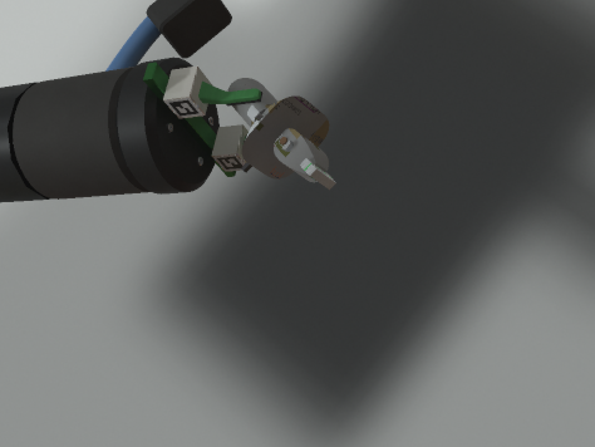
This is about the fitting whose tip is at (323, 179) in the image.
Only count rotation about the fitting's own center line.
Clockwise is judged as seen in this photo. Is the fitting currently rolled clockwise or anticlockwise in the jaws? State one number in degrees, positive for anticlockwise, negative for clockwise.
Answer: 12.1

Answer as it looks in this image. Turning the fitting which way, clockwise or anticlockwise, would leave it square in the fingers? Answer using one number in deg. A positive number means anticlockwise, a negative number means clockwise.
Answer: -12.1

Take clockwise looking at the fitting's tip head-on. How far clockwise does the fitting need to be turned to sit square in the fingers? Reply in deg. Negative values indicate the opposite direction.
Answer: 12.1

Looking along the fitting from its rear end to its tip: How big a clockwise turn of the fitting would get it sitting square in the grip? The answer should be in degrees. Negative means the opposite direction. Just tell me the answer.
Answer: -12.1
